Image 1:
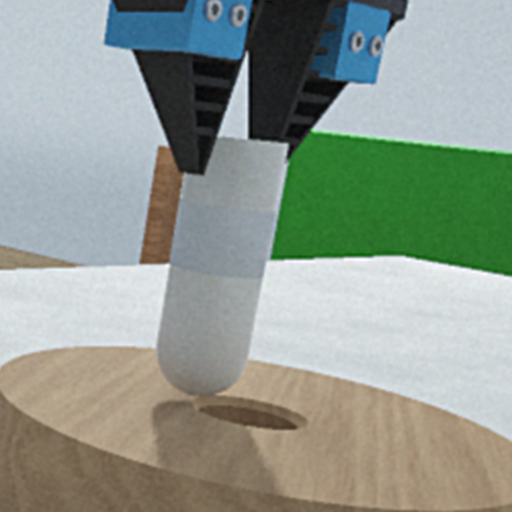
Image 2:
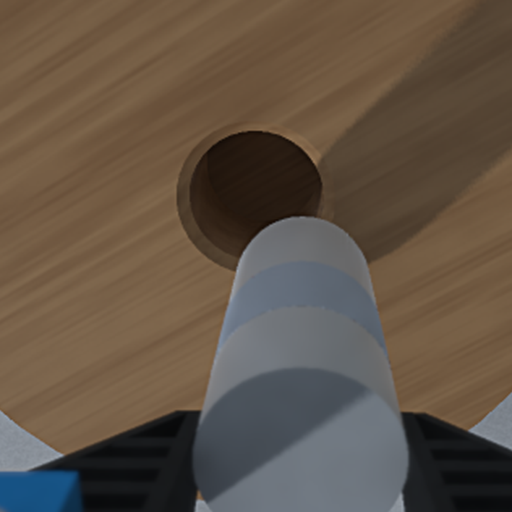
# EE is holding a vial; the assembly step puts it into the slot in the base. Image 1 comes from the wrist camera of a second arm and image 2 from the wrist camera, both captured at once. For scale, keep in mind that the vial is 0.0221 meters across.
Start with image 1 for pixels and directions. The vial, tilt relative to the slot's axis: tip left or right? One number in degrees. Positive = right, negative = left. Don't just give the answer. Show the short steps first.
Tip at (194, 394)
50 mm back along its center line: (230, 188)
If it were straight, that would be at (230, 188)
The difference has a component of 0.0 px left
At about 4.4 px/mm, that's 0.0 / 4.4 = 0.0 mm
Its rear end leans asin(0.0 / 50) = 0° that way
Final answer: 0
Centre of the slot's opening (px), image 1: (249, 411)
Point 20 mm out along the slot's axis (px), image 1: (264, 331)
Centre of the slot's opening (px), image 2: (256, 200)
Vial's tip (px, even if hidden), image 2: (303, 261)
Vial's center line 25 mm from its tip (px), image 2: (302, 318)
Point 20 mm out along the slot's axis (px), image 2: (247, 235)
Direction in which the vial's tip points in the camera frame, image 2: [-0.01, -0.35, 0.94]
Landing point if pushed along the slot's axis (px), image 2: (303, 258)
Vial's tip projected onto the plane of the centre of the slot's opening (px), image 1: (192, 401)

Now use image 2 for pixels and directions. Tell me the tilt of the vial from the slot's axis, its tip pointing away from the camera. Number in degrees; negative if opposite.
0
